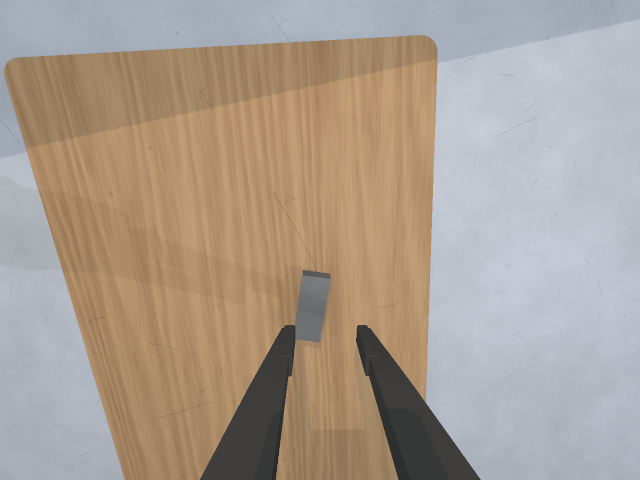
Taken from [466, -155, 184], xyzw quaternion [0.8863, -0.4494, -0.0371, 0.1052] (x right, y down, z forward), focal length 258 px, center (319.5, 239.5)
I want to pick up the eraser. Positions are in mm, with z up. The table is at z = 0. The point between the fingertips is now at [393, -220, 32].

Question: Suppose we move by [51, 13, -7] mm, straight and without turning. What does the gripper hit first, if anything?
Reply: Nothing

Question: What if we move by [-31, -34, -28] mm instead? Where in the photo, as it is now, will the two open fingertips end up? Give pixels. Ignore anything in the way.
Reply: [310, 364] and [359, 364]

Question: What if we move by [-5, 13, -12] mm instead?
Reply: [277, 318] and [334, 318]

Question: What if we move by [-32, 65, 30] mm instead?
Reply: [154, 345] and [232, 345]

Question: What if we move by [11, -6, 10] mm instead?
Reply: [312, 334] and [377, 334]

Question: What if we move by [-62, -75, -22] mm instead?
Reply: [328, 420] and [376, 420]

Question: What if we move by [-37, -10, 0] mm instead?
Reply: [275, 380] and [333, 380]
